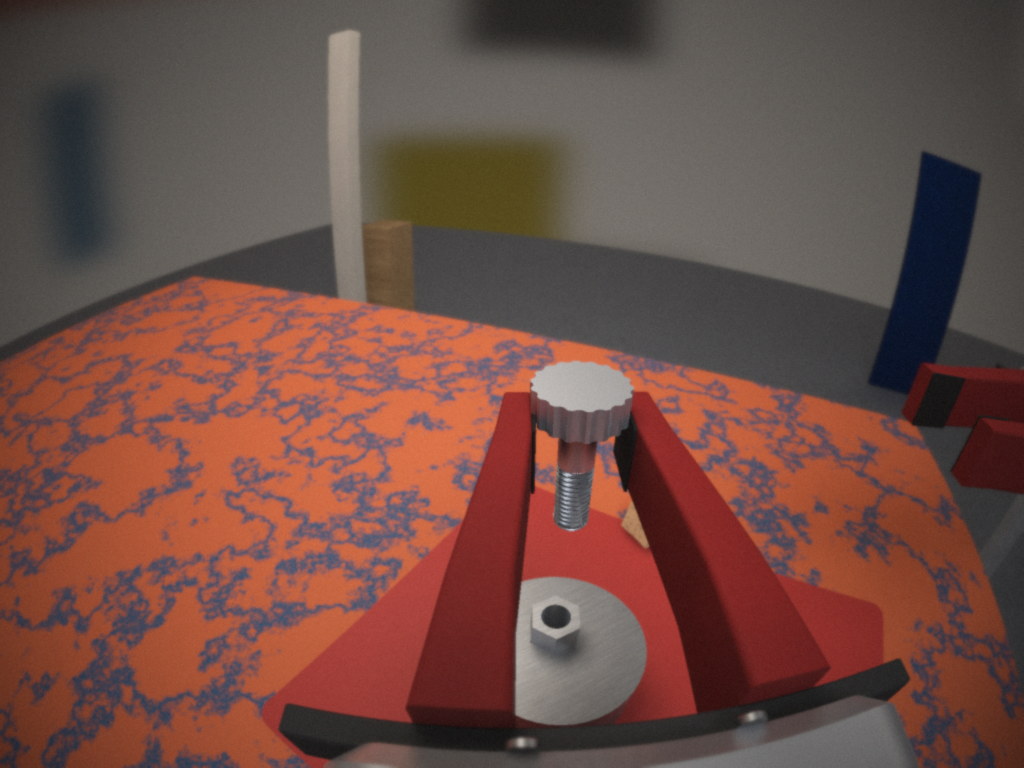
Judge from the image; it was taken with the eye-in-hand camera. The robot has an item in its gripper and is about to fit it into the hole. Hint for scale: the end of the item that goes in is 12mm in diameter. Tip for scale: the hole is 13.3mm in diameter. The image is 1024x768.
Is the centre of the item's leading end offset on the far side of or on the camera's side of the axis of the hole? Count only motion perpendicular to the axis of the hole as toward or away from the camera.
Camera's side
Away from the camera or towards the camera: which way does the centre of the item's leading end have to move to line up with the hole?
Away
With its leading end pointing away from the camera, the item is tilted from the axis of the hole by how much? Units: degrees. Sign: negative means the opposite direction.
1.3
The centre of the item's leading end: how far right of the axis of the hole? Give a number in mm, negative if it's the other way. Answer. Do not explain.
-1
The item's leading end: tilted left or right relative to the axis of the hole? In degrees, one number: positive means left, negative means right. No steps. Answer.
-2.2
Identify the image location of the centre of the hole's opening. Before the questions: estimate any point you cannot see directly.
x=556, y=616
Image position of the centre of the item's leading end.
x=570, y=519
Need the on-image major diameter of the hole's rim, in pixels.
30 px
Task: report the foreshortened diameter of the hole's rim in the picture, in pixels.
24 px
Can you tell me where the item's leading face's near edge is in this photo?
x=568, y=531
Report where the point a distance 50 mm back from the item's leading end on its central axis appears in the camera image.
x=581, y=391
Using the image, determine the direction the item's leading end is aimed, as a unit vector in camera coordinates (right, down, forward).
[0.01, 0.87, 0.48]
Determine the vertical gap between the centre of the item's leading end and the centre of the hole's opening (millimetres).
65 mm
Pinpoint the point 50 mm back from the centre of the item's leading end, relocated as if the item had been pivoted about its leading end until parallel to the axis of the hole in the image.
x=588, y=390
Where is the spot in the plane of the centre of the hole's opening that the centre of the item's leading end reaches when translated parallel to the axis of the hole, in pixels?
x=552, y=623
